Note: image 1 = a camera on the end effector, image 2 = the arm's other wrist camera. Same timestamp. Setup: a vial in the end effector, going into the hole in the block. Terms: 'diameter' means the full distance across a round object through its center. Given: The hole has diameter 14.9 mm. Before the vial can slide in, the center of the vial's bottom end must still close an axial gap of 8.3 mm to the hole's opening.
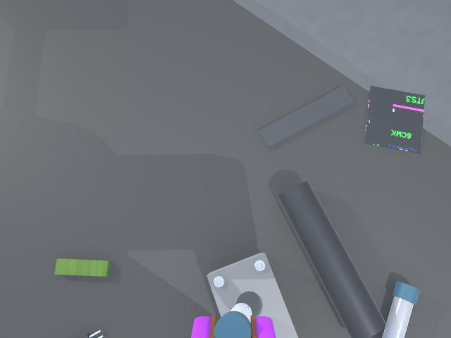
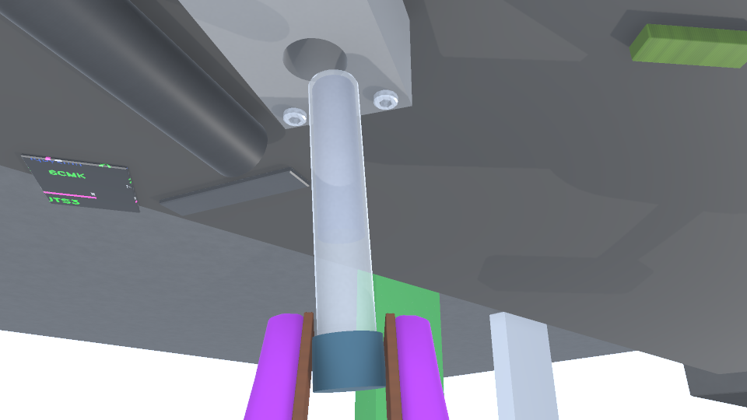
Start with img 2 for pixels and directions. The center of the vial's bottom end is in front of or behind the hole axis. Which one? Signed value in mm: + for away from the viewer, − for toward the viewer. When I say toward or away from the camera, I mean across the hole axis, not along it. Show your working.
Tip at (333, 83), hole at (315, 61)
Gap along the axis ≈ 8.3 mm
Pushed straight in, it lands at (334, 53)
Its miss has a component of 9.5 px toward the viewer
Scale that way ≈ 2.97 px/mm
Offset = 9.5 / 2.97 = 3.2 mm
Answer: -3.2
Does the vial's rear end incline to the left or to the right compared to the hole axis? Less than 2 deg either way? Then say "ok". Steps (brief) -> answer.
Tip at (333, 83)
50 mm back along its center line: (345, 310)
If it were straight, that would be at (323, 307)
The difference has a component of 23.6 px to the right
At about 5.48 px/mm, that's 23.6 / 5.48 = 4.3 mm
Its rear end leans asin(4.3 / 50) = 5° that way, so its tip points to the left
Answer: Right
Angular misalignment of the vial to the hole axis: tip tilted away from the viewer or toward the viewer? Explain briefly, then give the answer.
Tip at (333, 83)
50 mm back along its center line: (345, 310)
If it were straight, that would be at (323, 307)
The difference has a component of 4.3 px away from the viewer
At about 1.44 px/mm, that's 4.3 / 1.44 = 3.0 mm
Its rear end leans asin(3.0 / 50) = 3° that way, so its tip points toward the viewer
Answer: Toward
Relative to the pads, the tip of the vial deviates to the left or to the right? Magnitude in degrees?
Left, 5 deg
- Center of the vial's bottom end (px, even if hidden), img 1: (241, 313)
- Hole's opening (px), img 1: (249, 305)
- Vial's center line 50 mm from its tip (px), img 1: (235, 327)
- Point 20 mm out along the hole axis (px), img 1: (251, 311)
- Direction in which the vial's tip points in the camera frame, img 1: [0.10, 0.30, 0.95]
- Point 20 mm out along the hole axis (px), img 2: (310, 134)
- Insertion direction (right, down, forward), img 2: [0.00, -0.91, 0.42]
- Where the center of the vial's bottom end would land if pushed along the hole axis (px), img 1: (241, 310)
